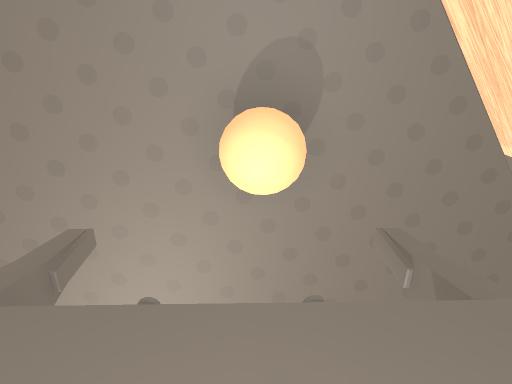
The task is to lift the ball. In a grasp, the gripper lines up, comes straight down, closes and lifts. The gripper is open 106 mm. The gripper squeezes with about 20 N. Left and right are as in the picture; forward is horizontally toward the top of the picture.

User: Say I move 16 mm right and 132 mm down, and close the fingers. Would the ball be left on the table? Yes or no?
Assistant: No

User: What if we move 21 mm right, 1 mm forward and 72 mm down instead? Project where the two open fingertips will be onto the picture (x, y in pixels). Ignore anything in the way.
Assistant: [182, 171] and [363, 172]

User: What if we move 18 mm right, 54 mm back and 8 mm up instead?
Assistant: [156, 359] and [406, 354]

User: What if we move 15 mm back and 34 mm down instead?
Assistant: [130, 228] and [344, 227]
